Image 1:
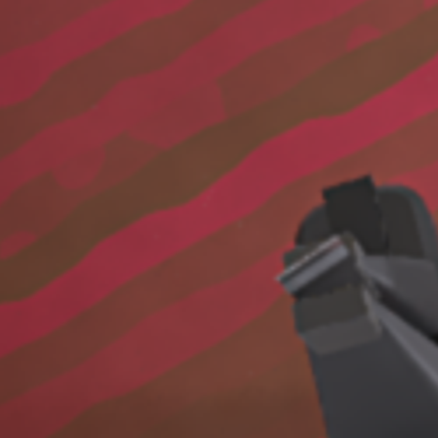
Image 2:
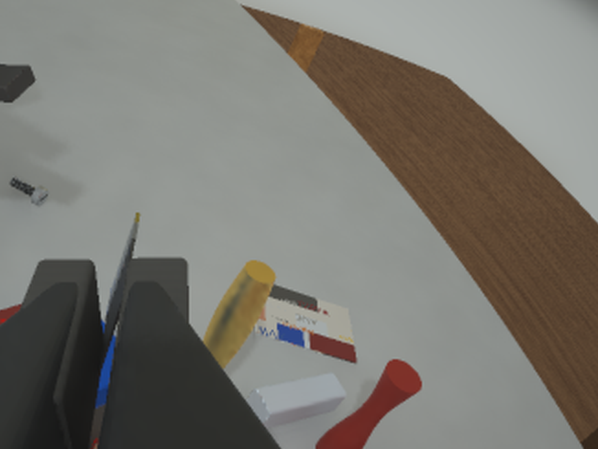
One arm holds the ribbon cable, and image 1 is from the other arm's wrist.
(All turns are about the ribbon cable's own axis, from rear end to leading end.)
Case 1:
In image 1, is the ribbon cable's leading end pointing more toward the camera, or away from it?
toward

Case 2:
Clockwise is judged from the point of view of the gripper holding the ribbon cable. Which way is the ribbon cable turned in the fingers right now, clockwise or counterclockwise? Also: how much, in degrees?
20° clockwise

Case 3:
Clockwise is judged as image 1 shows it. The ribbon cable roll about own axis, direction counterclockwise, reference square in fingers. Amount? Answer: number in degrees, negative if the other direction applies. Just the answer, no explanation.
20
